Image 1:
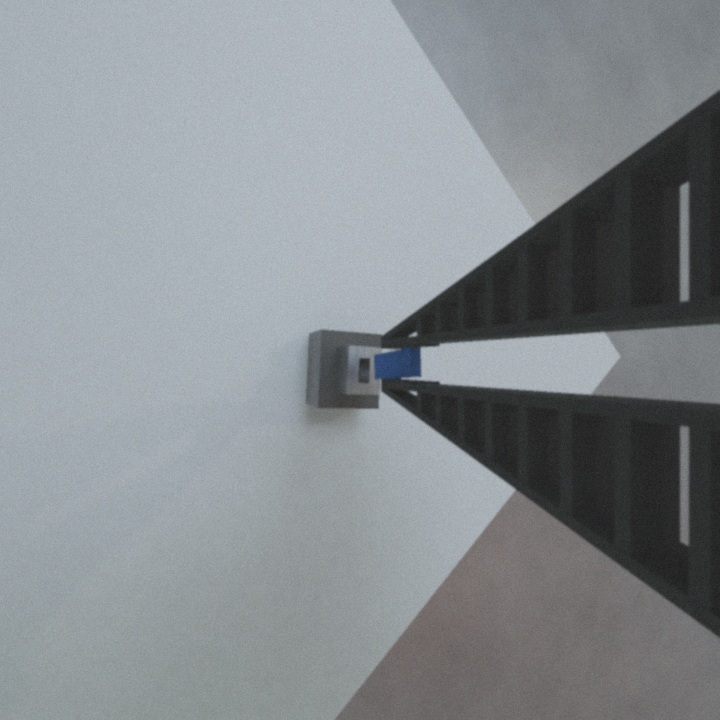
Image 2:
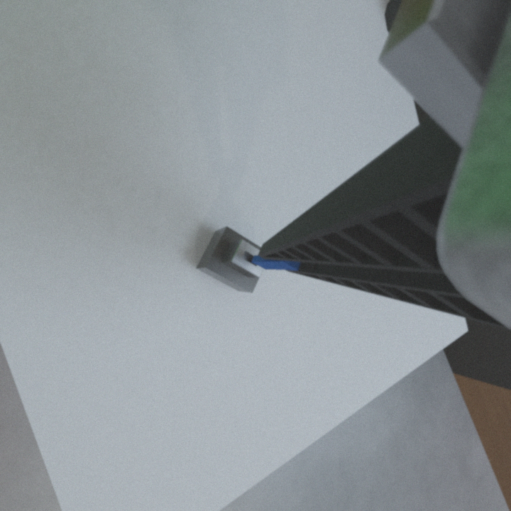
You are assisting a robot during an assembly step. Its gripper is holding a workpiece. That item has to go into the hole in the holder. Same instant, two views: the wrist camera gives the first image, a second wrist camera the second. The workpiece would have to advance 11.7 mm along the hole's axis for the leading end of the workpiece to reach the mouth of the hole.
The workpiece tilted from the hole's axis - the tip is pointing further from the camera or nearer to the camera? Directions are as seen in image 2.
Nearer
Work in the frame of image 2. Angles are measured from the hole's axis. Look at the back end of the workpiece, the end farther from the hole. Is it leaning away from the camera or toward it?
Away
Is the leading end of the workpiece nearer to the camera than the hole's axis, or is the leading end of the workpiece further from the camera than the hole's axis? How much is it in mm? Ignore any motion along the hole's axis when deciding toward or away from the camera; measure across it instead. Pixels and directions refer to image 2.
Further, 0.3 mm
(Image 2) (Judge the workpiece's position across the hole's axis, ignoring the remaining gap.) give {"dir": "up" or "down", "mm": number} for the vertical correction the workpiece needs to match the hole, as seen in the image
{"dir": "up", "mm": 3.0}
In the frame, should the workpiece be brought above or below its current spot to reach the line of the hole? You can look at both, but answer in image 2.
Above
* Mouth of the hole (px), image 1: [364, 370]
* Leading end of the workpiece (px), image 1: [378, 366]
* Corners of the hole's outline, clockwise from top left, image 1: [359, 357], [370, 358], [369, 383], [358, 383]
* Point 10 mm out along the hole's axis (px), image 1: [372, 370]
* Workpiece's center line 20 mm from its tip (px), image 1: [399, 364]
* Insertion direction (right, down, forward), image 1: [-0.34, 0.00, 0.94]
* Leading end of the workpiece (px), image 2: [259, 262]
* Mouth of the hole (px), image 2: [250, 258]
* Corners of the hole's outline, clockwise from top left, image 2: [245, 250], [259, 259], [256, 266], [241, 258]
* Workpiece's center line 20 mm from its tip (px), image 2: [277, 262]
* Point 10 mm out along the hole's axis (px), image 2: [257, 257]
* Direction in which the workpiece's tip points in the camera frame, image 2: [-0.46, 0.02, 0.89]
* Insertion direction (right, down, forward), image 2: [-0.42, 0.05, 0.91]
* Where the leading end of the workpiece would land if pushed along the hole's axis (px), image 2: [251, 263]
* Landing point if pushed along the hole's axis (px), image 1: [369, 366]
